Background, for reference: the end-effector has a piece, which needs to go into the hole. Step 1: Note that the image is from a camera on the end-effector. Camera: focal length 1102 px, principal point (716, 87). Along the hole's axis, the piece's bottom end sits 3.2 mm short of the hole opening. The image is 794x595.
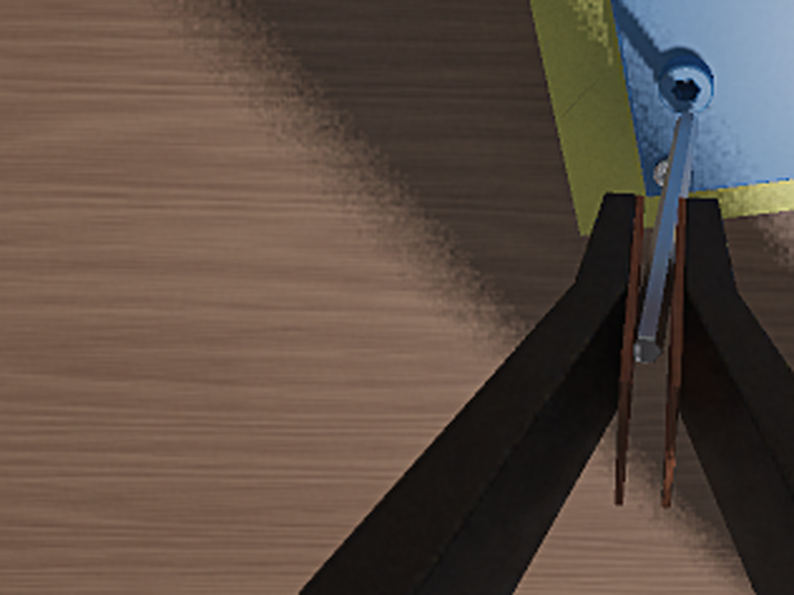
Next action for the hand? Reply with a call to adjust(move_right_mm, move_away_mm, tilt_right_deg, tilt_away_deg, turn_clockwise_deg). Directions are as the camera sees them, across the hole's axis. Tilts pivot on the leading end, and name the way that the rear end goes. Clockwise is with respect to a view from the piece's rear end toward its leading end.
adjust(-0.4, -4.1, 4, 5, -12)
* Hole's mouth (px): (685, 91)
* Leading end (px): (687, 120)
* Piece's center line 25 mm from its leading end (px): (676, 181)
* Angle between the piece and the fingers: 10 degrees
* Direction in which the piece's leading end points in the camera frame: [0.04, -0.34, 0.94]
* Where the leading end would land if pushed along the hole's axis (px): (688, 112)
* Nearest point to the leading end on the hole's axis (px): (685, 99)
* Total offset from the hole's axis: 4 mm
